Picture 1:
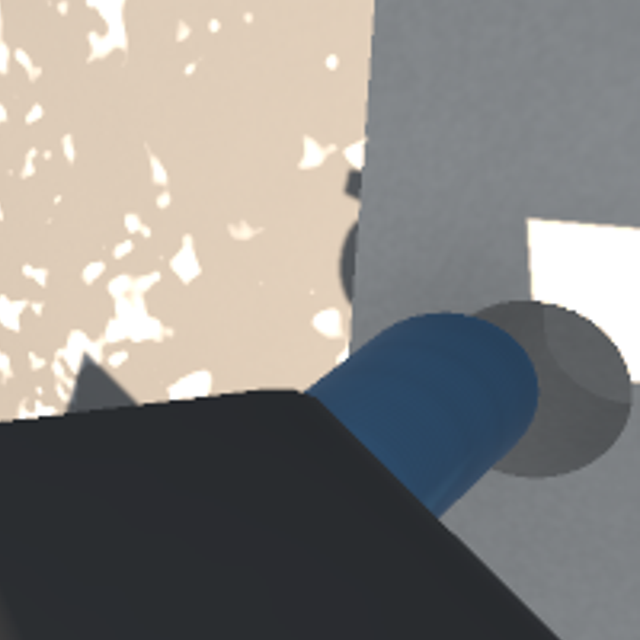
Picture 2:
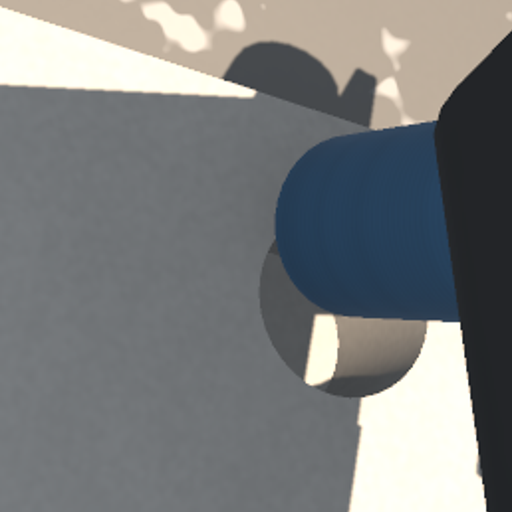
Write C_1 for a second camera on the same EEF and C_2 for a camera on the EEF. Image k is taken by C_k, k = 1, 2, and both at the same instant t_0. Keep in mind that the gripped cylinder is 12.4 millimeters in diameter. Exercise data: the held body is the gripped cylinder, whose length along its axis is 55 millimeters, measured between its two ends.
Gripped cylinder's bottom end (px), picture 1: (436, 396)
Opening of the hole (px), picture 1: (523, 391)
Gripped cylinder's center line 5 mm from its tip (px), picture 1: (404, 423)
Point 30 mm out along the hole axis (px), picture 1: (209, 582)
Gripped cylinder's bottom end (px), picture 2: (356, 225)
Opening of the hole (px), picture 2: (345, 301)
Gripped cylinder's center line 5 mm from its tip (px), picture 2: (395, 223)
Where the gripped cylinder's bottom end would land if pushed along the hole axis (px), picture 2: (345, 230)
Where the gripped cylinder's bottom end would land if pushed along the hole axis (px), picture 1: (450, 387)
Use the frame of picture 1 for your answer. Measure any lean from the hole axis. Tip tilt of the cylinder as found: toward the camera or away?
As found, the tip is tilted 10.7° away from the camera.
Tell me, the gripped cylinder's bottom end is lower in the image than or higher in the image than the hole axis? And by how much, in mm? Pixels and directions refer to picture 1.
3 mm higher
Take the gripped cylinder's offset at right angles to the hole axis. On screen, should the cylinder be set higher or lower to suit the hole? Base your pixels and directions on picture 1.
lower
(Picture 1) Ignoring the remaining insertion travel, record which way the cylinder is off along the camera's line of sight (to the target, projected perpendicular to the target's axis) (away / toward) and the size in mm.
Away, 4 mm
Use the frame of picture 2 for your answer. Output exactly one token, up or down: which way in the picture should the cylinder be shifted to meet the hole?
down
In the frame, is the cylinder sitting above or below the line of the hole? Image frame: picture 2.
Above
